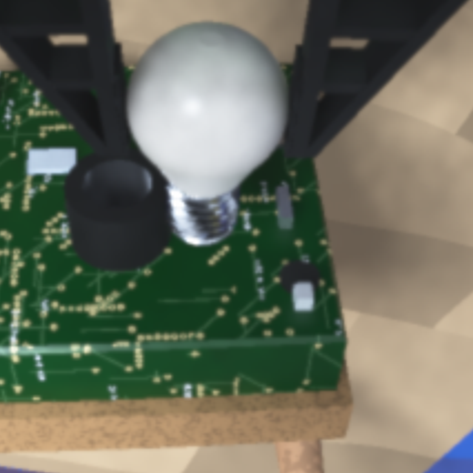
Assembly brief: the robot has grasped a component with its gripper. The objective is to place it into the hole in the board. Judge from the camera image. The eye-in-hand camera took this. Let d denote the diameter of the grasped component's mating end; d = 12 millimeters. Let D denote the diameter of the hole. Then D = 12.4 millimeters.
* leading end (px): (201, 219)
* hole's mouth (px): (116, 184)
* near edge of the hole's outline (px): (116, 209)
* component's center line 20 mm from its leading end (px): (206, 133)
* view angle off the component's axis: 41°
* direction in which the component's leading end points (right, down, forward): [-0.08, 0.62, 0.78]
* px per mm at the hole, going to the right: 5.6
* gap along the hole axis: 0.0029 m
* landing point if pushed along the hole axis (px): (201, 231)
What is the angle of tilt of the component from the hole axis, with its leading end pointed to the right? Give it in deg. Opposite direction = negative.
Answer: -1
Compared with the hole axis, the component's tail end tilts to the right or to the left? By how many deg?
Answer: right, 1°
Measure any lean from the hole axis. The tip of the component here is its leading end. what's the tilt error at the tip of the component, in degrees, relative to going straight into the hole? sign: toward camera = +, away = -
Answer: -2°
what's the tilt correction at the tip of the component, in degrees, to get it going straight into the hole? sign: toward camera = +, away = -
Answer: +2°
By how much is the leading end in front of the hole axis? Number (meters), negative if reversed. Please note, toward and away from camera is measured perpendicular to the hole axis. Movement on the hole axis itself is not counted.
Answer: 0.0119
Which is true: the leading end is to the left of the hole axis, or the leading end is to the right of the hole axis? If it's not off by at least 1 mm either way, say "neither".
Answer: right
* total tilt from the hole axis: 2°
